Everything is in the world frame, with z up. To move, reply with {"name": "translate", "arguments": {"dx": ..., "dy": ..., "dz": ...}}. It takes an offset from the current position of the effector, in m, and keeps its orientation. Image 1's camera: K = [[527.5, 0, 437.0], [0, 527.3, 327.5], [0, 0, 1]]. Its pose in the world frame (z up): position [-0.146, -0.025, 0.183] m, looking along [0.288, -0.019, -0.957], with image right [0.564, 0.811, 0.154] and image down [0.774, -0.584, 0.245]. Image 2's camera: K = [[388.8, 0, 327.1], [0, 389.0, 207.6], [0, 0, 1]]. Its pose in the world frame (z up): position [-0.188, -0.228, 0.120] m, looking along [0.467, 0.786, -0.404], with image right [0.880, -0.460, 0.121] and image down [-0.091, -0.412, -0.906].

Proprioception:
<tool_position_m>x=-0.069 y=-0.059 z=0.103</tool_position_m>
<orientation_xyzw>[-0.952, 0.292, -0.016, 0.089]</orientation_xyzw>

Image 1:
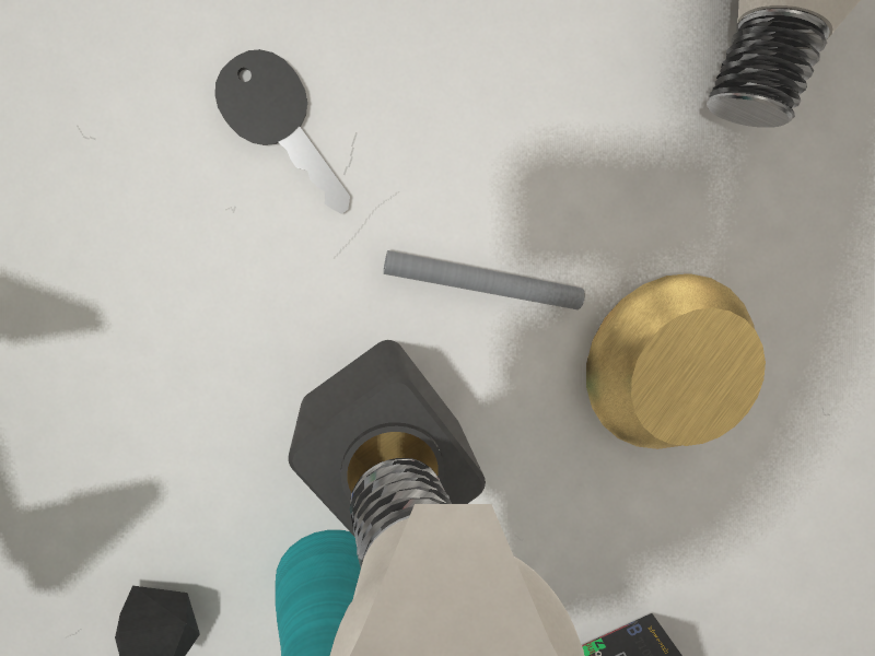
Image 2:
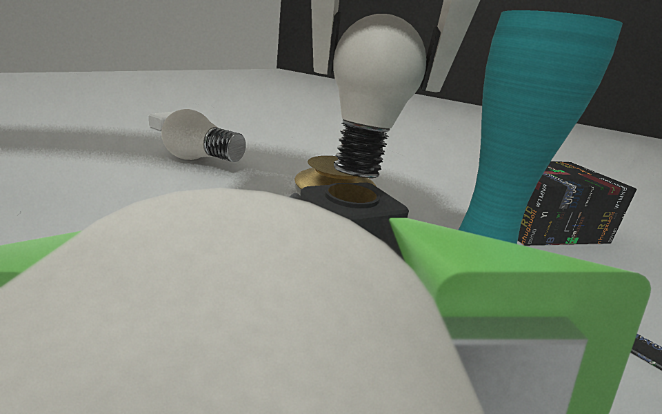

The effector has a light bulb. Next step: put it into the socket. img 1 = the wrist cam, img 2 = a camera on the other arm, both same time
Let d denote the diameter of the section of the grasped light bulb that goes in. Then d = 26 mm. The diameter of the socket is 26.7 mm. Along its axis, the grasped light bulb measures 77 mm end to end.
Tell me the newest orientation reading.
[-0.952, 0.292, -0.016, 0.089]

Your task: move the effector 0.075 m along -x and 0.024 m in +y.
{"name": "translate", "arguments": {"dx": -0.075, "dy": 0.024, "dz": 0.000}}
